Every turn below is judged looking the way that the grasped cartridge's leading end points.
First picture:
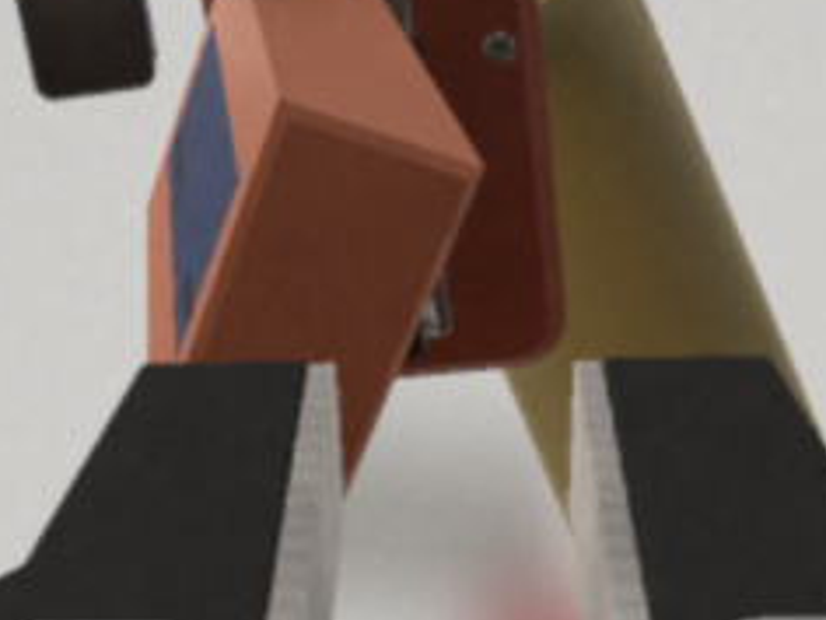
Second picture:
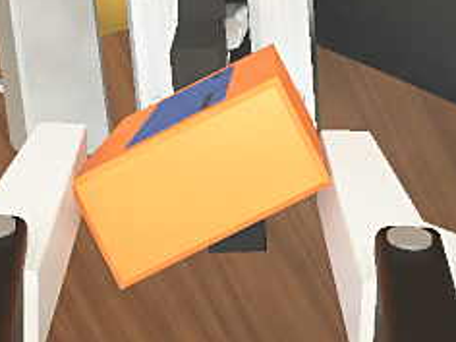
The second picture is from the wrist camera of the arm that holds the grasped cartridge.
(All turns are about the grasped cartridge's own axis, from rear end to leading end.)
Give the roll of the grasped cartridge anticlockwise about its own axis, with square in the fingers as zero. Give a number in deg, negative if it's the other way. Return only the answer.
29

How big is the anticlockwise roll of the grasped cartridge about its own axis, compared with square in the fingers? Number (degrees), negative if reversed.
29
